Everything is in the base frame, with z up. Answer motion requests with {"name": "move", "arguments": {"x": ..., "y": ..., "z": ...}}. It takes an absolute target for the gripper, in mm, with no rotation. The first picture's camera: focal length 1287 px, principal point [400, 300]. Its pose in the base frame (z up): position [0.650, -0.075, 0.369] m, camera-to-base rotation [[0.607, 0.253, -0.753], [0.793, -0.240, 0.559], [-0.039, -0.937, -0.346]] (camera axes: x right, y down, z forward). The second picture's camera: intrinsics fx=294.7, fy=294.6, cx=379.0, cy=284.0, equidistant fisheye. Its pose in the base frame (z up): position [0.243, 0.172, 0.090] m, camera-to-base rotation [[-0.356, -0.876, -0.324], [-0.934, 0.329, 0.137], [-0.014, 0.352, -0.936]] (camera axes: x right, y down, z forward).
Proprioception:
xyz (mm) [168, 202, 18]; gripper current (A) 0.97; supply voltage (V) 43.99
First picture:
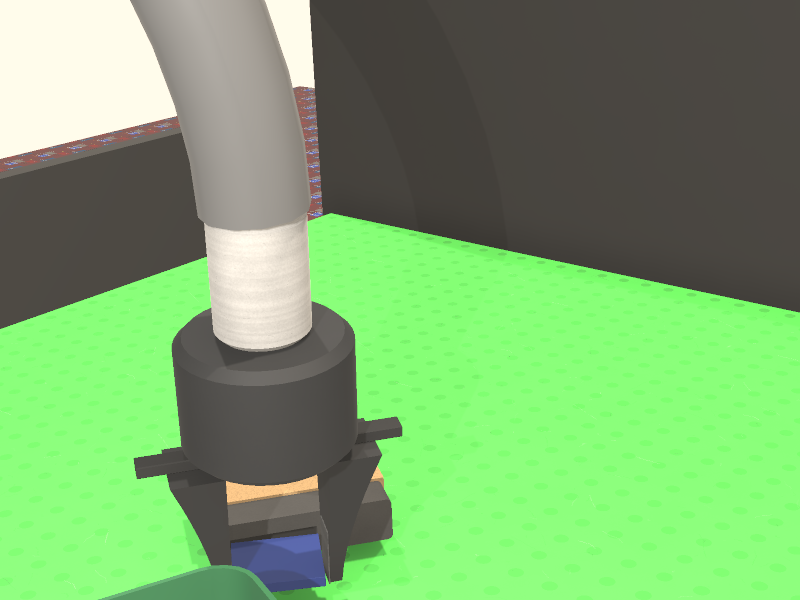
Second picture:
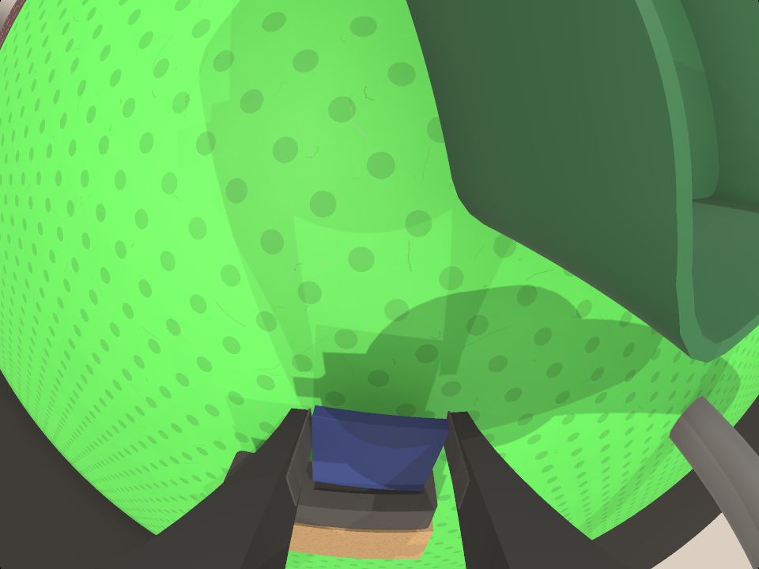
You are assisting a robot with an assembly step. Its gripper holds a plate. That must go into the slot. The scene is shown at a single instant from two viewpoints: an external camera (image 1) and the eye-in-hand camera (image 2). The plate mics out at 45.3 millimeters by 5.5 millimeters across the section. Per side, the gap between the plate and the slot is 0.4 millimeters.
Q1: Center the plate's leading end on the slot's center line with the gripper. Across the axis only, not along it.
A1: {"name": "move", "arguments": {"x": 168, "y": 202, "z": 18}}
